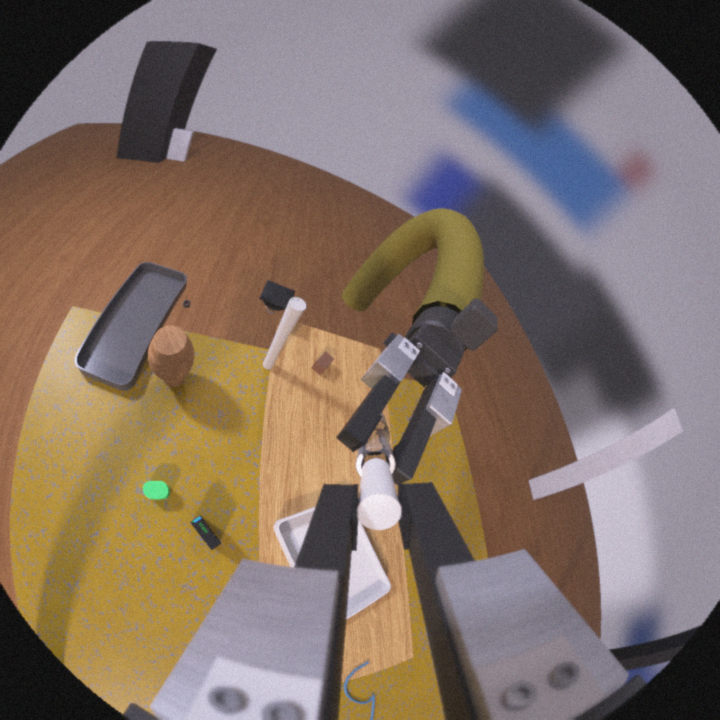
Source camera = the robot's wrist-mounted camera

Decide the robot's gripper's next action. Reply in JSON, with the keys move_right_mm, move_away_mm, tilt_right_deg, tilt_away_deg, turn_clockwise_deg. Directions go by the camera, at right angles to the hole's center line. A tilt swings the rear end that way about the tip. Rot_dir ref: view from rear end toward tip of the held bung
{"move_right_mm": 0.1, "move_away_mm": 0.0, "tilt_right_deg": 0, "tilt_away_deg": 0, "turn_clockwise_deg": 0}
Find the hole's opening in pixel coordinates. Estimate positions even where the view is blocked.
(375, 465)
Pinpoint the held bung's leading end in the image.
(376, 471)
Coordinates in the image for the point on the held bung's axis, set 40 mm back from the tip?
(379, 509)
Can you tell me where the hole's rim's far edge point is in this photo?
(376, 478)
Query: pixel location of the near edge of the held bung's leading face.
(374, 458)
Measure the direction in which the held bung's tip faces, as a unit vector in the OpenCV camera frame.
[0.01, -0.02, 1.00]
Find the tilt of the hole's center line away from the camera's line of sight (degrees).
22 degrees
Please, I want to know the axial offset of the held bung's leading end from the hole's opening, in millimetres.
9.5 mm
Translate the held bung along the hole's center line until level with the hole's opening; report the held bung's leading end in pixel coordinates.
(375, 465)
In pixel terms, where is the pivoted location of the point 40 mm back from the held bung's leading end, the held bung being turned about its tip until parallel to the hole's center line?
(379, 509)
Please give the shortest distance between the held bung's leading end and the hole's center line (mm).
0.1 mm
